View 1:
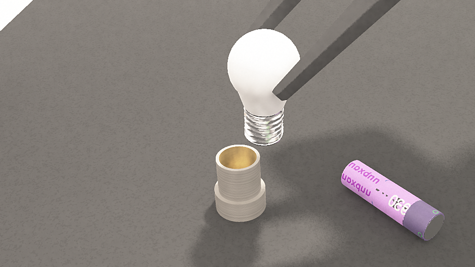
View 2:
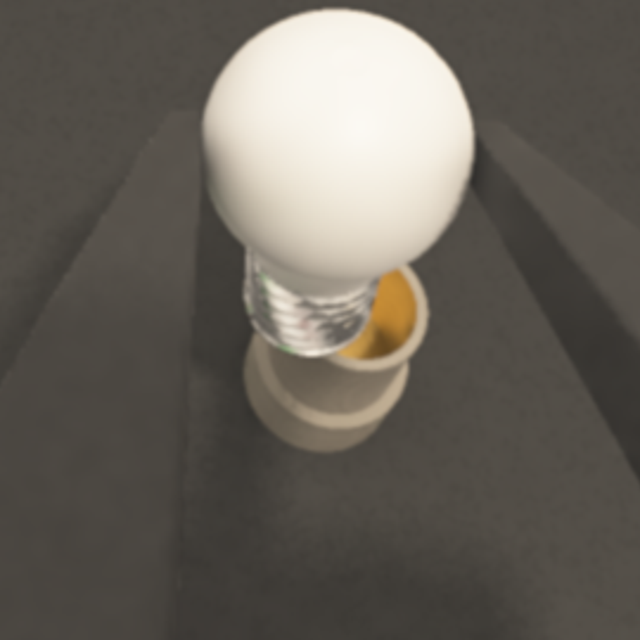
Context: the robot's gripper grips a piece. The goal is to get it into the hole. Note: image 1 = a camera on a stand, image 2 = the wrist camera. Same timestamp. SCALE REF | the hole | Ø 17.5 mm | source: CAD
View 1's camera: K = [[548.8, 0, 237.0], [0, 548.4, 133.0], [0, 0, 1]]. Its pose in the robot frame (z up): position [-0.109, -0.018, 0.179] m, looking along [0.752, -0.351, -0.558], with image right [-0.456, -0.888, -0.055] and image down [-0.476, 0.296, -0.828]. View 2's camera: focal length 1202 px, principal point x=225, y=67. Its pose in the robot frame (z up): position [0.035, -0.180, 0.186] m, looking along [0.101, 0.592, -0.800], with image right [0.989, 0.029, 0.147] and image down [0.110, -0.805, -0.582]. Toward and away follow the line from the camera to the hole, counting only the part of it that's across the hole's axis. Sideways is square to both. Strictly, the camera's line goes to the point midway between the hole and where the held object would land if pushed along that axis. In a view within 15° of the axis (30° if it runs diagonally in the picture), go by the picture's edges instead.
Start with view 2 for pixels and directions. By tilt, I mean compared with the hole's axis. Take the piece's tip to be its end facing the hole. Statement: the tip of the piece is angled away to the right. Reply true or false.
true
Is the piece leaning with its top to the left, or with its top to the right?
Top to the left
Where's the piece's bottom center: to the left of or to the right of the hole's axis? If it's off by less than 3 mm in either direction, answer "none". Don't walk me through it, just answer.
left
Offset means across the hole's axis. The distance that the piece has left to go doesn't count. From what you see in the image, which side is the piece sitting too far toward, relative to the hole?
The left
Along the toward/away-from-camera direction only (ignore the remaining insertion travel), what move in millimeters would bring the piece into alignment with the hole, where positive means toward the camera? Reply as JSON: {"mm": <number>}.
{"mm": -12}
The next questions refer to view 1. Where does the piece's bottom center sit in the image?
x=263, y=134
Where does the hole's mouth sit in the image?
x=237, y=157
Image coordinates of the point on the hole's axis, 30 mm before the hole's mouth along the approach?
x=233, y=101
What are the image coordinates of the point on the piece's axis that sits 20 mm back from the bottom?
x=263, y=97
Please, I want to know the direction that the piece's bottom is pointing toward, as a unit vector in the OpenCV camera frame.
[0.03, 0.76, 0.65]
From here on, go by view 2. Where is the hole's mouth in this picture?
x=358, y=302
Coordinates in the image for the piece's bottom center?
x=307, y=299
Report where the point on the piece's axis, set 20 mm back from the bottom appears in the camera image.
x=322, y=219
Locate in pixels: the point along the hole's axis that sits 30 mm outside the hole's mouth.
x=415, y=201
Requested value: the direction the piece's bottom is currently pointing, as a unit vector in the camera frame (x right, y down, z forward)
[-0.03, 0.62, 0.79]
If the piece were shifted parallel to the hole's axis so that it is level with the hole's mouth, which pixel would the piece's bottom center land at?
x=284, y=348
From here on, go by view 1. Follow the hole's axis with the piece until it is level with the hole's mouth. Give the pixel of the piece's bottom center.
x=264, y=164
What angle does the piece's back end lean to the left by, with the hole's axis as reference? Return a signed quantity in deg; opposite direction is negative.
-1
